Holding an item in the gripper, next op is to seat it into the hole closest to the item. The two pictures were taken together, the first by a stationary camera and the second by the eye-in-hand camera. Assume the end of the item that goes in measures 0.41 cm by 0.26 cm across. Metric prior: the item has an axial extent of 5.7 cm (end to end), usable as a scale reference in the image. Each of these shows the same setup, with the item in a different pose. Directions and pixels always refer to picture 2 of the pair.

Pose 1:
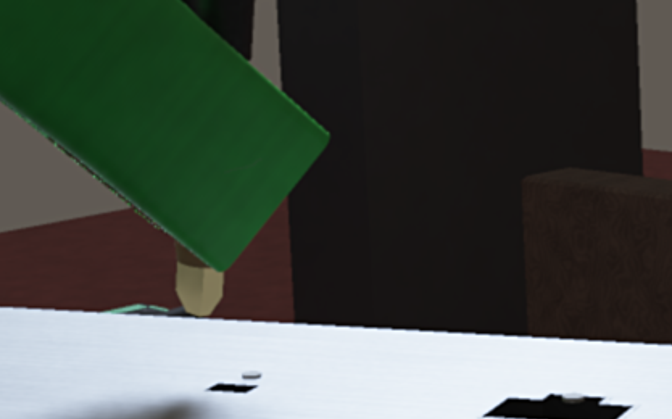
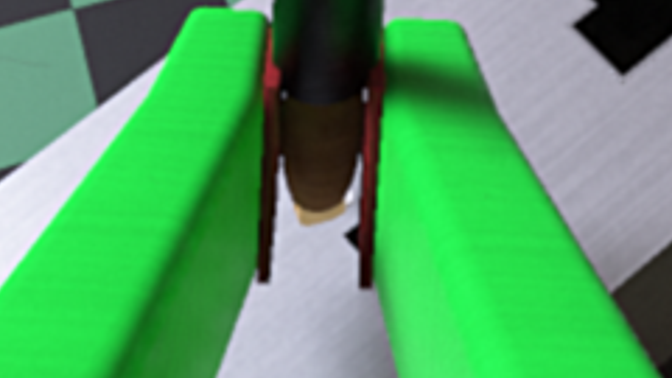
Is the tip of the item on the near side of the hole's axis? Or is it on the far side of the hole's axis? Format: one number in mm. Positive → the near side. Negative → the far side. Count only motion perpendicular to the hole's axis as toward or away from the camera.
0.6
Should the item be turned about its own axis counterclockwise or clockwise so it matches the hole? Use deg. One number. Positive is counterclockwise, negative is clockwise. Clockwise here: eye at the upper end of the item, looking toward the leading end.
22
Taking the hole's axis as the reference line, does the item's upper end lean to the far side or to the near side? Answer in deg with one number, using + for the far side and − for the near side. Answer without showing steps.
4
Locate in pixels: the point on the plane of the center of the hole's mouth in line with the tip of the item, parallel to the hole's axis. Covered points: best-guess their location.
(323,246)
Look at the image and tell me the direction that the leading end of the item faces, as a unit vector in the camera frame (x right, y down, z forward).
[-0.03, 0.54, 0.84]

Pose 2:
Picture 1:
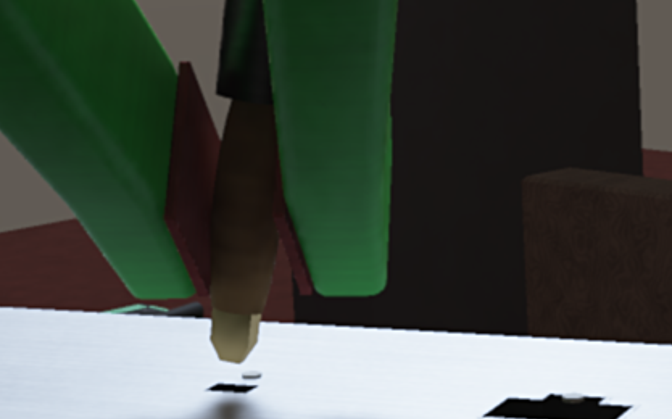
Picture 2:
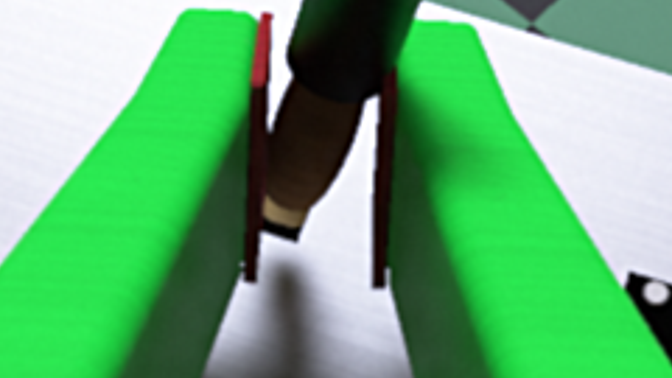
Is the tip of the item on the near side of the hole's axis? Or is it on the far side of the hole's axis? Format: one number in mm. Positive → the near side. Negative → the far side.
1.1
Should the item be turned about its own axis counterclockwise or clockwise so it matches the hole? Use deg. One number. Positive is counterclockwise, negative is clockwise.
-4
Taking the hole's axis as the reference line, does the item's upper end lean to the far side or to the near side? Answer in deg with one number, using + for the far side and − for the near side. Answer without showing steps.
1
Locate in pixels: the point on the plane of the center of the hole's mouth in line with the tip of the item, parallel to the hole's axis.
(281,232)
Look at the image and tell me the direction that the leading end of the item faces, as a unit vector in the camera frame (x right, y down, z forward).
[-0.19, 0.54, 0.82]
